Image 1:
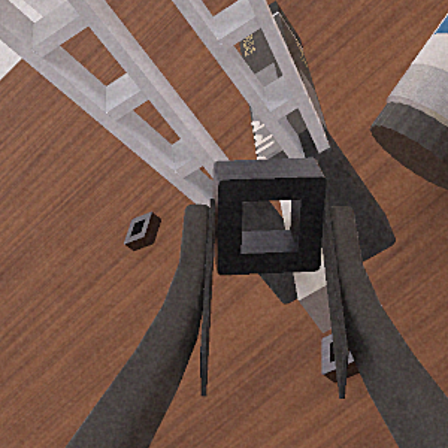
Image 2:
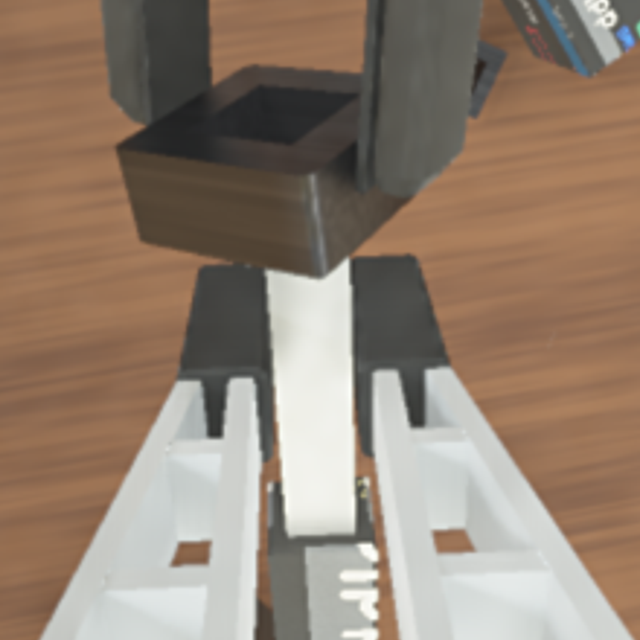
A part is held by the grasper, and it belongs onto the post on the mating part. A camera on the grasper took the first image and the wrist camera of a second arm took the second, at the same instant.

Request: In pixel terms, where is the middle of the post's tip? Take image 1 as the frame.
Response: [331, 305]
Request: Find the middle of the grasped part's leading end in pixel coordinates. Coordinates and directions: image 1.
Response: [263, 205]
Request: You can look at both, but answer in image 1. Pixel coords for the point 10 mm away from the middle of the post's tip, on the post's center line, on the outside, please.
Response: [338, 336]
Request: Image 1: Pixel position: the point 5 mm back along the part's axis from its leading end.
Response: [267, 218]
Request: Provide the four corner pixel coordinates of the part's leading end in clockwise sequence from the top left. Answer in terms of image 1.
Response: [213, 160], [317, 156], [311, 249], [211, 253]
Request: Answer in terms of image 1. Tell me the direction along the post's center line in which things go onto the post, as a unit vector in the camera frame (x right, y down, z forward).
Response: [-0.04, -0.49, 0.87]
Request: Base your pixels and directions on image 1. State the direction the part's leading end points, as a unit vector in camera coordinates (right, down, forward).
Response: [-0.12, -0.45, 0.88]
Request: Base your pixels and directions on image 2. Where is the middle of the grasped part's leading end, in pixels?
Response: [289, 210]
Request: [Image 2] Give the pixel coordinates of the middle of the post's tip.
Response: [299, 110]
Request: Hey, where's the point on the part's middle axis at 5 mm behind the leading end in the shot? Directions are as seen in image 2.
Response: [280, 153]
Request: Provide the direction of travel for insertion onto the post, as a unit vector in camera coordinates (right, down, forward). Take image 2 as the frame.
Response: [0.05, 0.79, 0.61]
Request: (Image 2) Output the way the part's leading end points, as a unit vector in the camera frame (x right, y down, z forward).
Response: [0.14, 0.79, 0.60]
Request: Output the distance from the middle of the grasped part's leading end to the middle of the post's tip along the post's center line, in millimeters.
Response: 2 mm
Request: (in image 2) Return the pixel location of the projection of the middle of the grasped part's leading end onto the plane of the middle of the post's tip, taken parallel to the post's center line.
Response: [290, 227]
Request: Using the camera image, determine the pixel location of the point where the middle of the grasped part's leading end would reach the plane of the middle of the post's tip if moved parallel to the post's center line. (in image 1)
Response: [262, 201]
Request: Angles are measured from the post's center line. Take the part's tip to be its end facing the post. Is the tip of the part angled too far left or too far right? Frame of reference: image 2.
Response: Too far right
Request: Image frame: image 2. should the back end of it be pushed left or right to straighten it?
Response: right
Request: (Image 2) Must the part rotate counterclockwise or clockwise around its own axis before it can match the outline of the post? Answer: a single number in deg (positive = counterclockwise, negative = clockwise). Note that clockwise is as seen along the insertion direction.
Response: 34
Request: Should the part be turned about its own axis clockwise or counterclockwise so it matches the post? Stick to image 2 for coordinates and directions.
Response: Counterclockwise
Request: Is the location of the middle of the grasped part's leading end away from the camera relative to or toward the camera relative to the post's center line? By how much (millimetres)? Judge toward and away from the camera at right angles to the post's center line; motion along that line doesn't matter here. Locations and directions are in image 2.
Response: Toward, 27 mm
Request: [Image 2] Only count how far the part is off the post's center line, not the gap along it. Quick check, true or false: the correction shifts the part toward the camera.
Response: False
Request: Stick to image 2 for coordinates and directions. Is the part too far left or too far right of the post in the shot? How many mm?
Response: Left, 1 mm
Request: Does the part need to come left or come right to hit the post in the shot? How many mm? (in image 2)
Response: Right, 1 mm
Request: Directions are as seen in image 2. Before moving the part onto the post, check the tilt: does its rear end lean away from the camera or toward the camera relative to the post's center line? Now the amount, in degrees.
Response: 0 deg
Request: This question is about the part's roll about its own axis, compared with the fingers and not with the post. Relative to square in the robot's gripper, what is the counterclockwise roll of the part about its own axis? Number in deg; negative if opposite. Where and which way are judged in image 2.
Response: -1
